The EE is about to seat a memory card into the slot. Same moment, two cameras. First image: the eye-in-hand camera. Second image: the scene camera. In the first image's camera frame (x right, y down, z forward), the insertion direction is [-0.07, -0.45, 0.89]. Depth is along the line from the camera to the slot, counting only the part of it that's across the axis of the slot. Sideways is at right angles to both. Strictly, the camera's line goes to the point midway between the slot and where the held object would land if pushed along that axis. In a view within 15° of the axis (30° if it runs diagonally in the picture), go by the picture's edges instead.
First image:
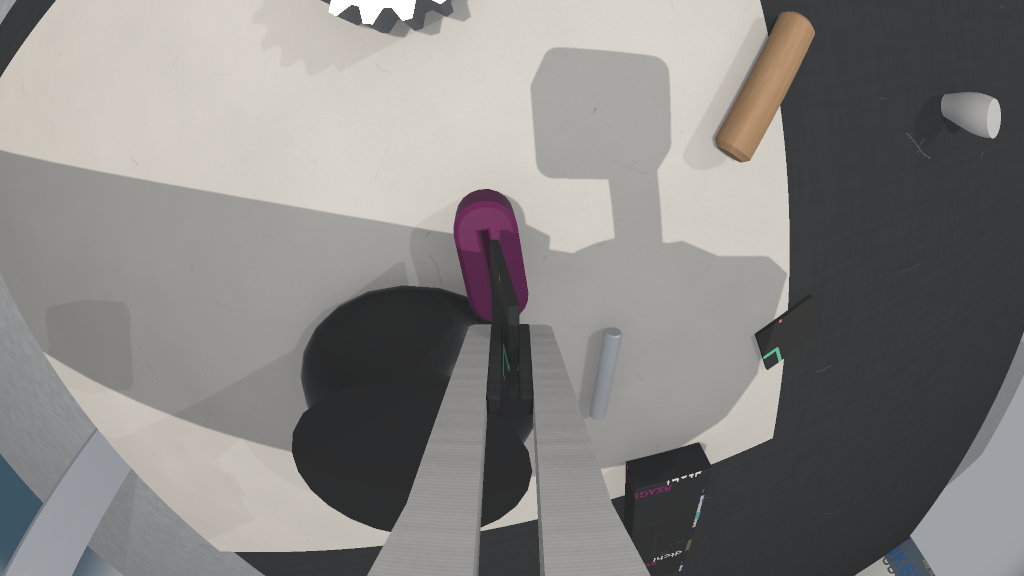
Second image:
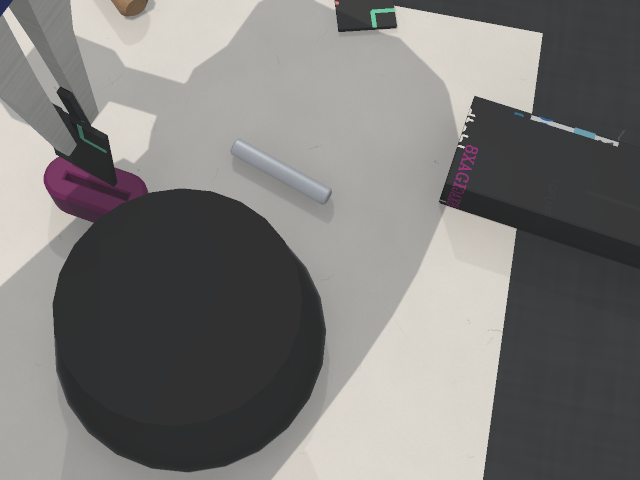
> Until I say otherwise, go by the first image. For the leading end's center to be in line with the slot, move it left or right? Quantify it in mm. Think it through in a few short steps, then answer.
Leading end at (494, 281), slot at (491, 271)
Gap along the axis ≈ 10.7 mm
Pushed straight in, it lands at (493, 264)
Its miss has a component of 2.8 px right
Scale that way ≈ 3.48 px/mm
Offset = 2.8 / 3.48 = 0.8 mm
Answer: Left, 0.8 mm
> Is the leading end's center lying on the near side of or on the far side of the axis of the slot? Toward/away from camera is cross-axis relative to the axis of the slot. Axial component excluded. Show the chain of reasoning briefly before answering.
The first image: leading end at (494, 281), slot at (491, 271)
The second image: leading end at (86, 168), slot at (96, 186)
Let g be the gap along the axis, d the offset away from the first image's camera, and s the offset to the right in the first image
s ≈ 0.8 mm
In the first image it looks 2.7 mm out along the axis: 0.42 g + 0.91 d - 0.01 s = 2.7
In the second image it looks 6.8 mm out along the axis: 0.47 g - 0.71 d + 0.52 s = 6.8
Solving: g = 10.7 mm, d = -1.9 mm
Answer: Near side
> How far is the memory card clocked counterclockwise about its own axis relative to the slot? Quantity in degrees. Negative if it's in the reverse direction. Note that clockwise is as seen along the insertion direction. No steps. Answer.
-9
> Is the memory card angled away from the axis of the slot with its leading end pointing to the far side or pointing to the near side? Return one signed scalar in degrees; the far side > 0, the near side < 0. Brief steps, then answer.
Leading end at (494, 281)
30 mm back along its center line: (512, 351)
If it were straight, that would be at (500, 345)
The difference has a component of 6.6 px to the far side
At about 4.01 px/mm, that's 6.6 / 4.01 = 1.6 mm
Its tail end leans asin(1.6 / 30) = 3° that way, so its leading end points to the near side
Answer: -3
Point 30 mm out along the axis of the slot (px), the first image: (495, 326)
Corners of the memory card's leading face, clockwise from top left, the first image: (490, 239), (498, 239), (499, 318), (491, 319)
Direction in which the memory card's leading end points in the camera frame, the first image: [-0.15, -0.49, 0.86]
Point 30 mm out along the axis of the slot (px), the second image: (77, 146)
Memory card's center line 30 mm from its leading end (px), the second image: (74, 122)
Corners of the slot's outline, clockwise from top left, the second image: (66, 172), (129, 193), (126, 200), (63, 178)
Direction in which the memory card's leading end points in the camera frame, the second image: [-0.11, 0.41, 0.90]
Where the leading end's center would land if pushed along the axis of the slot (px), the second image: (93, 182)
